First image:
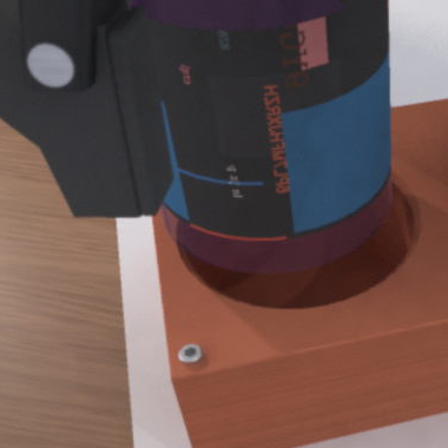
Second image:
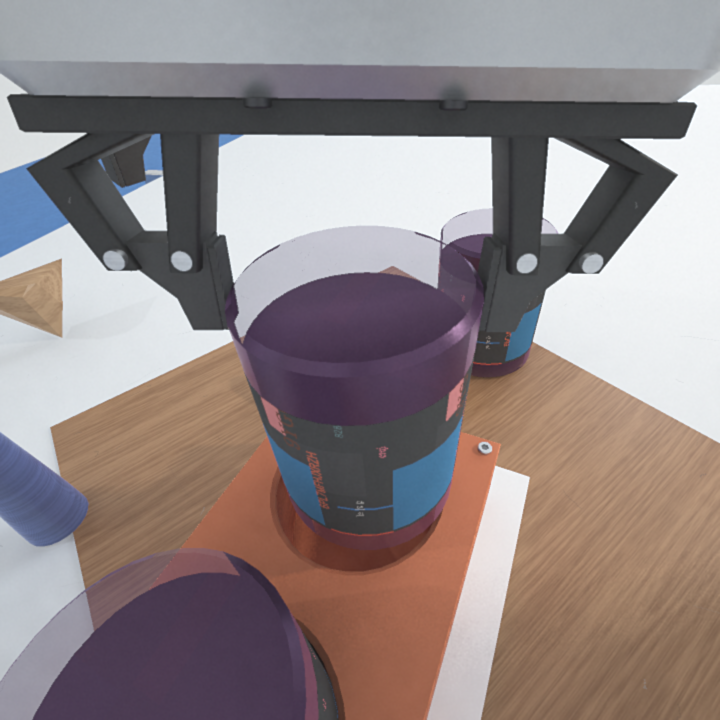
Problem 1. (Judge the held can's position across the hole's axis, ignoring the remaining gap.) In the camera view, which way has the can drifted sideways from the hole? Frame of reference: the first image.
To the left
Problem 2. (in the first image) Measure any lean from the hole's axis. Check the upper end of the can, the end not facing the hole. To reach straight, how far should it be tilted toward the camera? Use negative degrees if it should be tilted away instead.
2°
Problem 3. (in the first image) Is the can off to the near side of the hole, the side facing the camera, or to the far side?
far
